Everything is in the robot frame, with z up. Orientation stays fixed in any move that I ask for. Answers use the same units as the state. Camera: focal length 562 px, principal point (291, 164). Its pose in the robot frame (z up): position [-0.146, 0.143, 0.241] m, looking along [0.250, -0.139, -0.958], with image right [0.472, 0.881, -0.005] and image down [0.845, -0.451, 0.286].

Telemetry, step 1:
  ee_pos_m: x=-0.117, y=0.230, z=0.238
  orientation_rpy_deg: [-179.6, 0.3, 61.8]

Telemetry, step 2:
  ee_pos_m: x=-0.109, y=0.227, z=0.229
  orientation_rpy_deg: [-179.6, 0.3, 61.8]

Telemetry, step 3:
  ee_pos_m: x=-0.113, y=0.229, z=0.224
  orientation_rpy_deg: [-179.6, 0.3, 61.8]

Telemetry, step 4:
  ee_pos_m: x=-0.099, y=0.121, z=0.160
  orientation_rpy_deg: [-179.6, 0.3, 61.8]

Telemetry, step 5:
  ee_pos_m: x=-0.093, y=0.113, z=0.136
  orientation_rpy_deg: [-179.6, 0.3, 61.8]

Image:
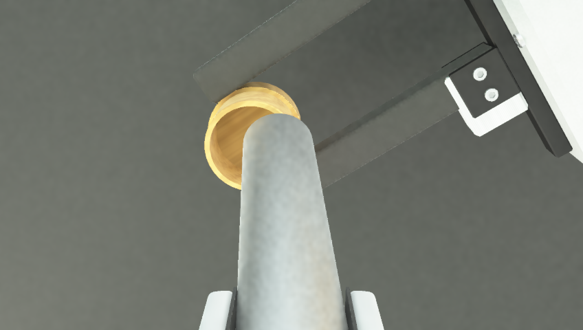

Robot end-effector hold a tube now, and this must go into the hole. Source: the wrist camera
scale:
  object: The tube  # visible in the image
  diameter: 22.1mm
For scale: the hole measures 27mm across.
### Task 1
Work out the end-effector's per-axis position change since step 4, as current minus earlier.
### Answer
x=0.006, y=-0.008, z=-0.024
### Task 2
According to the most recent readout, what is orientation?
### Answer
[-179.6, 0.3, 61.8]
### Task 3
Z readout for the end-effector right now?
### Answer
0.136 m
